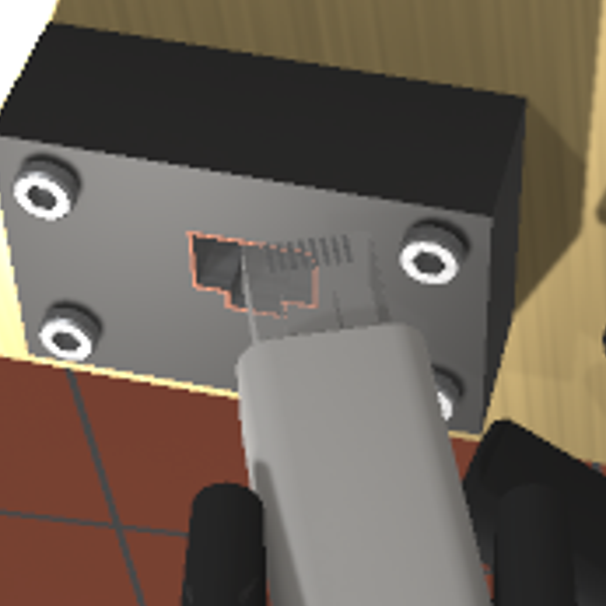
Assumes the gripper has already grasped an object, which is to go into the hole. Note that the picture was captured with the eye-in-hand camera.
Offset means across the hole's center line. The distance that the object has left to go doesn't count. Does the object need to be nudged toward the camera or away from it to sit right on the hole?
Away from it

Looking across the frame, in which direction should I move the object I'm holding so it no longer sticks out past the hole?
To the left.

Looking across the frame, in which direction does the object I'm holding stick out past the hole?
To the right.

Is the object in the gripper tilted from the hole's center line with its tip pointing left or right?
left

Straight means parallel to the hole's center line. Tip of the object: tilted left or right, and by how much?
Left by 22.1°

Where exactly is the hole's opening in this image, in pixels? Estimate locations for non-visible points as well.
(253, 270)

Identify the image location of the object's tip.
(305, 262)

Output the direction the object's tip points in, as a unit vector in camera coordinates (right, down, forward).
[-0.20, -0.73, 0.66]

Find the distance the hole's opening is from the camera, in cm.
21.3 cm

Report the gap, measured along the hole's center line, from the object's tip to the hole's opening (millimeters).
9

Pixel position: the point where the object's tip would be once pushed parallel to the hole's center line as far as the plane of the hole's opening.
(331, 193)

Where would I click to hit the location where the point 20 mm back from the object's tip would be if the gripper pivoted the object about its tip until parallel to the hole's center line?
(245, 425)

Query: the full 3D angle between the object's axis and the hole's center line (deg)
23.3
